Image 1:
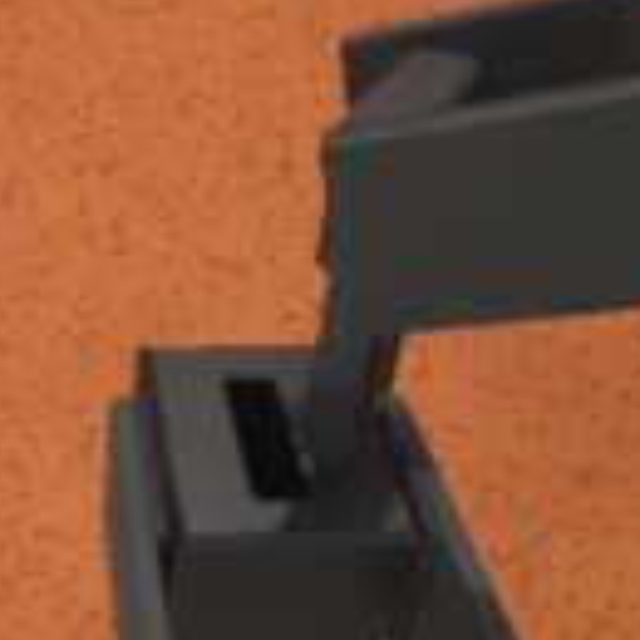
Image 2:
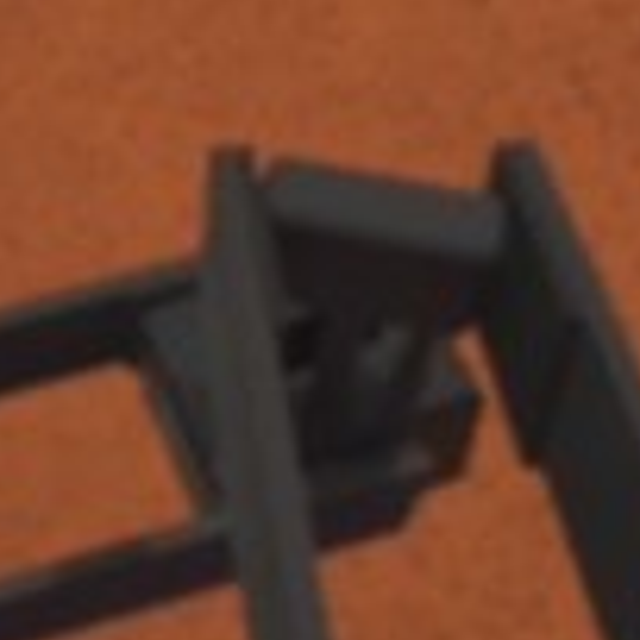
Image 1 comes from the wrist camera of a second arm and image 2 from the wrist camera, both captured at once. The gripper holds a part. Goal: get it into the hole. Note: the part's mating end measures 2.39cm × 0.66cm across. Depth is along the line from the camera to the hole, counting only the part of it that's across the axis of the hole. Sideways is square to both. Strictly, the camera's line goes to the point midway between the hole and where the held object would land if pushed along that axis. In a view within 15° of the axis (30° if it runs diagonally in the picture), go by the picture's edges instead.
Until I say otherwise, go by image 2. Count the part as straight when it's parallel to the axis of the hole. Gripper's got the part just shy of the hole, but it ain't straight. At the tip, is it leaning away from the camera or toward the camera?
Toward
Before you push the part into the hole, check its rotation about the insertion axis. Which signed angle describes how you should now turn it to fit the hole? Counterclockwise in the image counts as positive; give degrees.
+34°
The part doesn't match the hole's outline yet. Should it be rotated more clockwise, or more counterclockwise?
It should be rotated more counterclockwise.
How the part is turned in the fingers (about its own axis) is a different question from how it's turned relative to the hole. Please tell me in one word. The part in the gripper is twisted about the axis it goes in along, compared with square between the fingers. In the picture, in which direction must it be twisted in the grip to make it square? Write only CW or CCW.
CCW
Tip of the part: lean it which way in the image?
Right
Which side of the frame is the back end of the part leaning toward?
Right
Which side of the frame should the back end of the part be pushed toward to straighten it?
Left
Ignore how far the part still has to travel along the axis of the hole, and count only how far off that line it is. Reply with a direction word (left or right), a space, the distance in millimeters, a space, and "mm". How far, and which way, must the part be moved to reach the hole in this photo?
left 4.6 mm
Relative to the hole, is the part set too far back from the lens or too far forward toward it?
Too far forward toward the lens, 9.8 mm.
